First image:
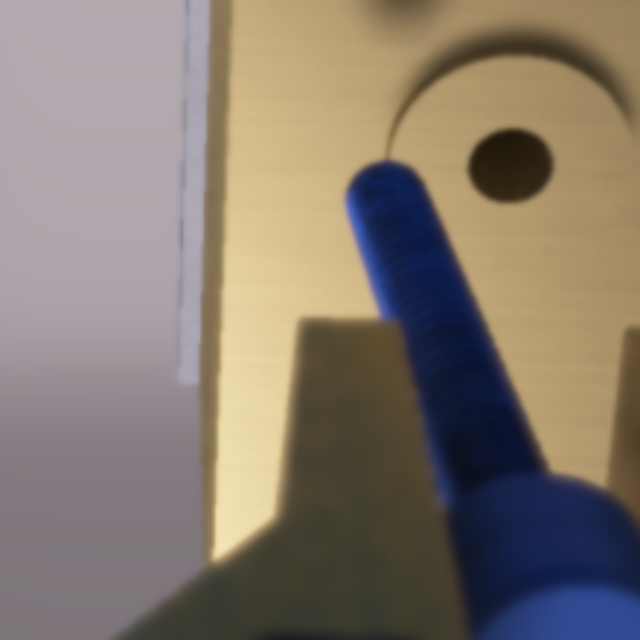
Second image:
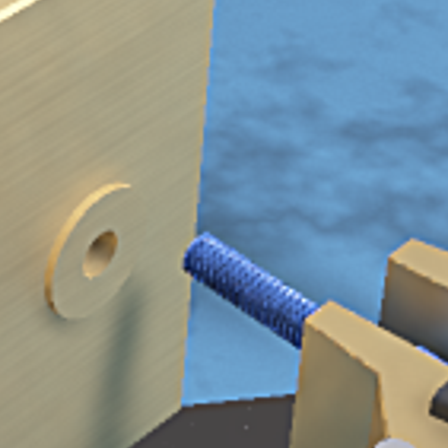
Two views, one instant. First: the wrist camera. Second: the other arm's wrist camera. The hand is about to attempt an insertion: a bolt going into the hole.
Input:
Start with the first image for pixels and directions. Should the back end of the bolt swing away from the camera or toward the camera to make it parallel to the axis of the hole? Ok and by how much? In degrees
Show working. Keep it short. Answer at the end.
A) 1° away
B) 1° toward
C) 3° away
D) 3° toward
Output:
If it were straight, the bolt would be seen about 36° from end-on
It's seen about 33° from end-on
Its back end leans 36 - 33 = 3° toward the camera, so its tip points away from the camera
Answer: C

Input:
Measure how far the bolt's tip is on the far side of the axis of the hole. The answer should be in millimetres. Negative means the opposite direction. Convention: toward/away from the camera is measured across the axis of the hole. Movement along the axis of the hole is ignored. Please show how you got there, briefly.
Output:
The first image: tip at (385, 196), hole at (510, 166)
The second image: tip at (196, 252), hole at (100, 254)
Let g be the gap along the axis, d the offset away from the first image's camera, and s the offset to the right in the first image
s ≈ -9.4 mm
In the first image it looks -0.9 mm out along the axis: 0.59 g + 0.81 d + 0.06 s = -0.9
In the second image it looks 10.5 mm out along the axis: 0.87 g - 0.45 d - 0.21 s = 10.5
Solving: g = 7.0 mm, d = -5.5 mm
Answer: -5.5

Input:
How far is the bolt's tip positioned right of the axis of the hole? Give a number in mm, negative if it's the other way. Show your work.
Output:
Tip at (385, 196), hole at (510, 166)
Gap along the axis ≈ 7.0 mm
Pushed straight in, it lands at (370, 139)
Its miss has a component of 124.2 px left
Scale that way ≈ 13.25 px/mm
Offset = 124.2 / 13.25 = 9.4 mm
Answer: -9.4

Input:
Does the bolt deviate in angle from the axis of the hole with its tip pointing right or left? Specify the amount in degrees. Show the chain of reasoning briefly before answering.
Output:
Tip at (385, 196)
30 mm back along its center line: (517, 543)
If it were straight, that would be at (480, 577)
The difference has a component of 46.1 px right
At about 20.72 px/mm, that's 46.1 / 20.72 = 2.2 mm
Its back end leans asin(2.2 / 30) = 4° that way, so its tip points left
Answer: Left, 4°
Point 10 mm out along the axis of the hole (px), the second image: (162, 288)
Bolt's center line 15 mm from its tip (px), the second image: (287, 313)
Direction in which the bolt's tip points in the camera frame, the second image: [-0.65, -0.48, 0.59]
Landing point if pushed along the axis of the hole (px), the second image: (153, 229)
